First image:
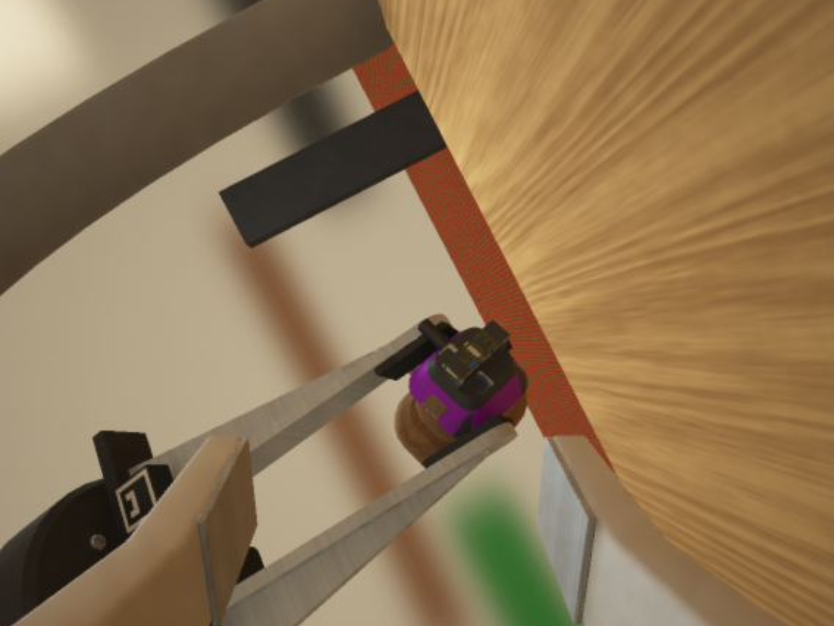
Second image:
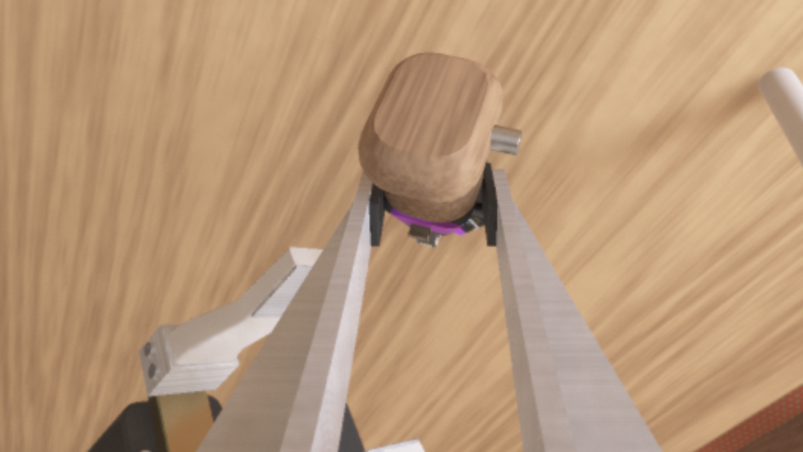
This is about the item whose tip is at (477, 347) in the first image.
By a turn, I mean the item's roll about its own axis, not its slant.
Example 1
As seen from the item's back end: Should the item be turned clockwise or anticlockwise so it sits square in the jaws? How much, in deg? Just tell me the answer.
17° anticlockwise
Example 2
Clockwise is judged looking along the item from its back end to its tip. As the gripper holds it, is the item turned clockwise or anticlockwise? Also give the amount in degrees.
17° clockwise
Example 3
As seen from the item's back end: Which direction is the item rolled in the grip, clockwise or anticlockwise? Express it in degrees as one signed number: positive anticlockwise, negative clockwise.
-17
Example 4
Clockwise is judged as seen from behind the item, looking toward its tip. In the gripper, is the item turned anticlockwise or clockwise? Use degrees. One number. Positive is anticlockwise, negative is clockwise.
-17
